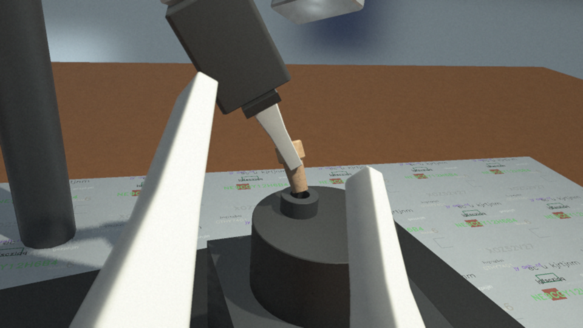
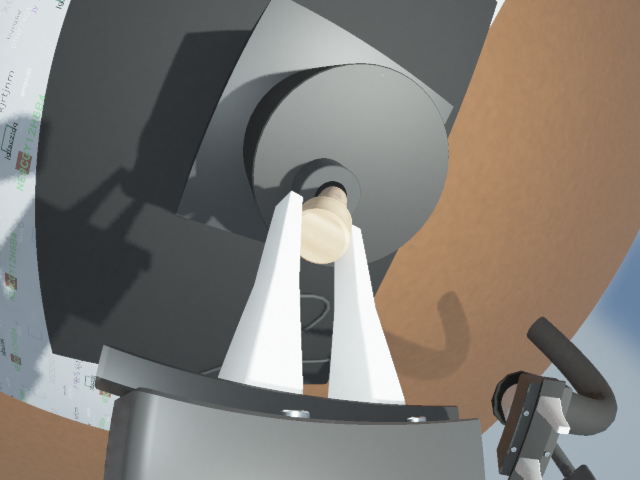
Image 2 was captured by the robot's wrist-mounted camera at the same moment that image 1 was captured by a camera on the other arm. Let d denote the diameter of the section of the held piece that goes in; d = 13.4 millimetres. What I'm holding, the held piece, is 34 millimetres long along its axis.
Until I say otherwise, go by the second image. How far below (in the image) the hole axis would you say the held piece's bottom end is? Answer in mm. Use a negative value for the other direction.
0

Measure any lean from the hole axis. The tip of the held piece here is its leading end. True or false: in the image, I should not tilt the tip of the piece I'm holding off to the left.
False

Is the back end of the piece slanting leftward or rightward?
It slants leftward.
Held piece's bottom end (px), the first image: (300, 190)
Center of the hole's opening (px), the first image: (300, 194)
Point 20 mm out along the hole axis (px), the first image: (302, 168)
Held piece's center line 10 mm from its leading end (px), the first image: (296, 176)
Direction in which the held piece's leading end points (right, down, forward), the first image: [0.26, 0.96, 0.08]
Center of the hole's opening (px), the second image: (330, 197)
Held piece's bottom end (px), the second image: (333, 199)
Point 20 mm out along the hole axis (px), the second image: (349, 217)
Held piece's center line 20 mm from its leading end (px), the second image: (325, 220)
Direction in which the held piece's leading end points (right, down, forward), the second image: [0.17, -0.44, 0.88]
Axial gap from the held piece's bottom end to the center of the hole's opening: 3 mm
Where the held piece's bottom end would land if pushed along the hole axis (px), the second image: (330, 197)
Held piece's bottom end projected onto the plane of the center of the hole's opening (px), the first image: (300, 194)
